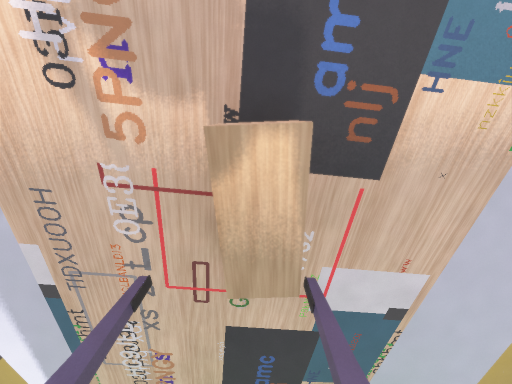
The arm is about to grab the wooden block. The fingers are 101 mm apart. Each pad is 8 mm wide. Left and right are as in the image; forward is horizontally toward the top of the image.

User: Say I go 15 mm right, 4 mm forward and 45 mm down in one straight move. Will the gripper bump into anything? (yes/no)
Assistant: yes
